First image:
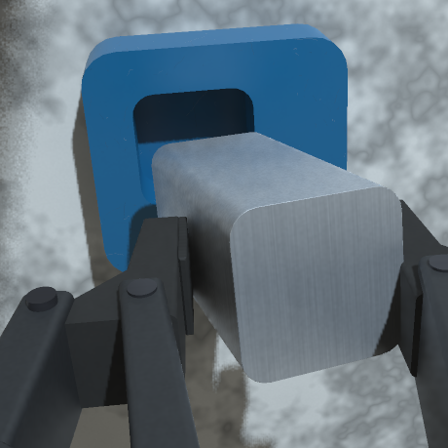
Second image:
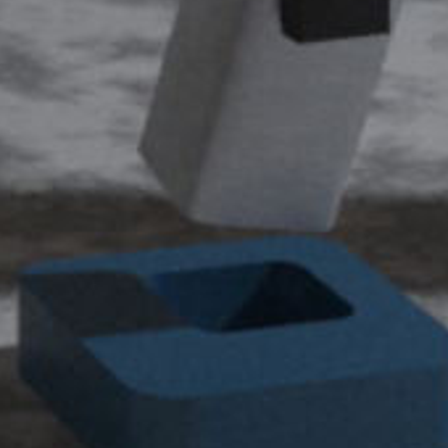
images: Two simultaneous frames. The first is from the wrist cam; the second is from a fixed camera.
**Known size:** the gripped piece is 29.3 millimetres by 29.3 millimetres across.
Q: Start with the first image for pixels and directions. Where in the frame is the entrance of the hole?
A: [196, 148]
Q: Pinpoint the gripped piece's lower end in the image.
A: [216, 197]
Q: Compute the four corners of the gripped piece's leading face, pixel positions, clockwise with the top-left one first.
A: [149, 146], [269, 129], [278, 244], [163, 266]
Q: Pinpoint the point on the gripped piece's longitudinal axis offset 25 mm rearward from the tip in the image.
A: [248, 224]
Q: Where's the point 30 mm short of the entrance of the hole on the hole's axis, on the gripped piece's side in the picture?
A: [206, 194]
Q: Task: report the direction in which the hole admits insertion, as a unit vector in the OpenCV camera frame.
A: [-0.16, -0.40, 0.90]
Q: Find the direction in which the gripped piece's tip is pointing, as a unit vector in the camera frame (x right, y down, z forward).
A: [-0.33, -0.21, 0.92]
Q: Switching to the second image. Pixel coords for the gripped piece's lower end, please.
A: [234, 187]
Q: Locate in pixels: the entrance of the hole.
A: [249, 295]
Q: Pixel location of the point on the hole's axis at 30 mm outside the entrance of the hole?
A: [255, 137]
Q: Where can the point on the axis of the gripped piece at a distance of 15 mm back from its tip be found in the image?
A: [257, 112]
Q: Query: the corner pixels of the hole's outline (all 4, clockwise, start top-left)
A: [134, 275], [294, 258], [365, 316], [201, 336]
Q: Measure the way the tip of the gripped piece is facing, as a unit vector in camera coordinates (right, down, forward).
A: [-0.33, 0.85, 0.41]
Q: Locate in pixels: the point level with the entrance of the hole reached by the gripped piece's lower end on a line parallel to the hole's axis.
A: [230, 303]
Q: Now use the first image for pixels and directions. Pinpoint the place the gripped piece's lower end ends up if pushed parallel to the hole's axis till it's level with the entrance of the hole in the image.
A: [208, 164]
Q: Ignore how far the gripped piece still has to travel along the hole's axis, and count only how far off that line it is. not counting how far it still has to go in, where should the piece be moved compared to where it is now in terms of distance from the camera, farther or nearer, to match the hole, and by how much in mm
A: nearer, 5.1 mm
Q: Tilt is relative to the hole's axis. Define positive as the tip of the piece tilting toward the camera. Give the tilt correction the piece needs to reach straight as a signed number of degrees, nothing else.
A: 8
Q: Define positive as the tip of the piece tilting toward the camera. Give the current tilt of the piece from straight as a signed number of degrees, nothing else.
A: -8
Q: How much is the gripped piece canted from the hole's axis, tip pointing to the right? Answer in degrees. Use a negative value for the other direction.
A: -12
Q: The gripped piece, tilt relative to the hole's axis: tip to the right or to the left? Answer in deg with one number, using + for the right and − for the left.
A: -12
